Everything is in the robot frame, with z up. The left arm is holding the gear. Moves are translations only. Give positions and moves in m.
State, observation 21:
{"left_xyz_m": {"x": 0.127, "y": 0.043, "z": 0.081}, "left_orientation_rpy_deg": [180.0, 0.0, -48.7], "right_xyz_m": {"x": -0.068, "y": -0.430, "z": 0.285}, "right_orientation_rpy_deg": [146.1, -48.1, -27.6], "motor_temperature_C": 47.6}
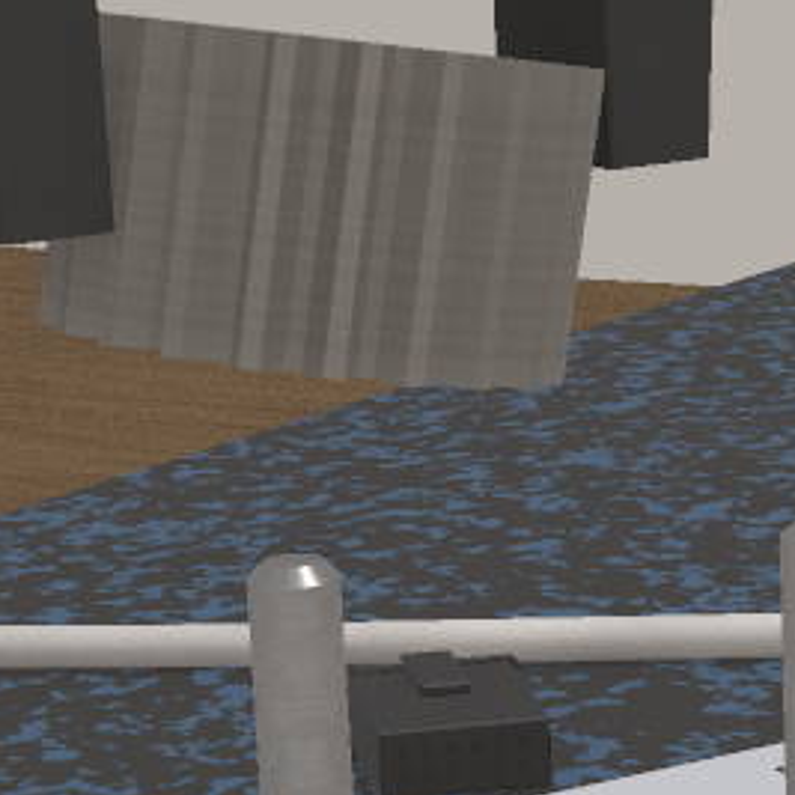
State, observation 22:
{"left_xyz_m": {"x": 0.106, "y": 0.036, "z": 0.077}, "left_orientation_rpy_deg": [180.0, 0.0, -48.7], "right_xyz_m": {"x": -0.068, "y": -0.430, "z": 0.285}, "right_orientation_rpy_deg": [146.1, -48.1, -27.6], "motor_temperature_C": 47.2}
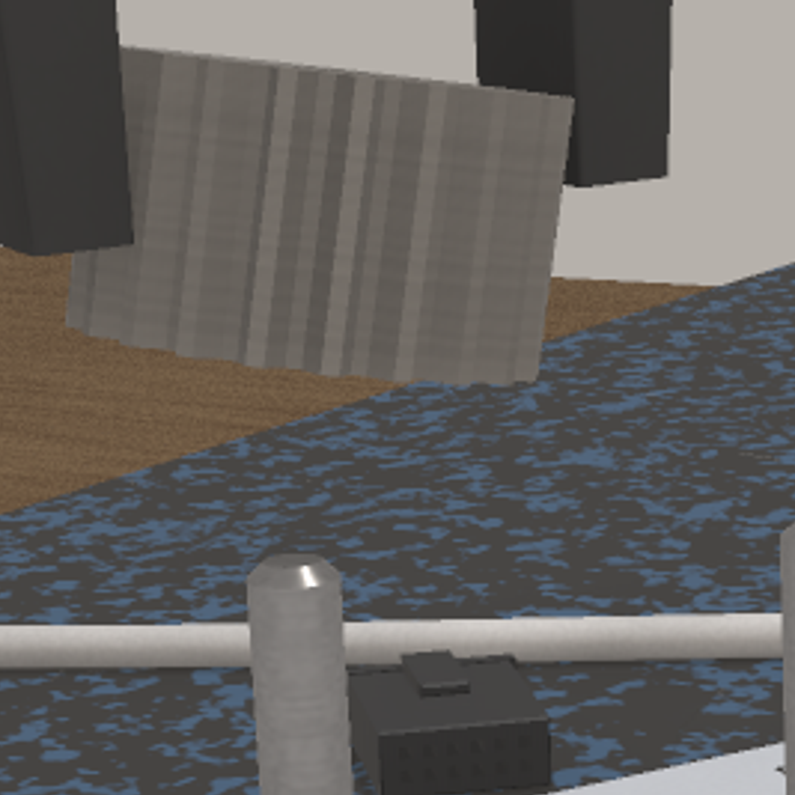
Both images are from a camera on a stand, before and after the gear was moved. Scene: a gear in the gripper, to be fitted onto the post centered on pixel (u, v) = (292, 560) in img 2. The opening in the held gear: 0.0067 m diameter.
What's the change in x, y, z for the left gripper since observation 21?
{"x": -0.021, "y": -0.007, "z": -0.004}
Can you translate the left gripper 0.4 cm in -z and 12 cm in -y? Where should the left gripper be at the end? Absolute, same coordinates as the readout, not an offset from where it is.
{"x": 0.106, "y": -0.084, "z": 0.073}
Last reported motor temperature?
47.2 C
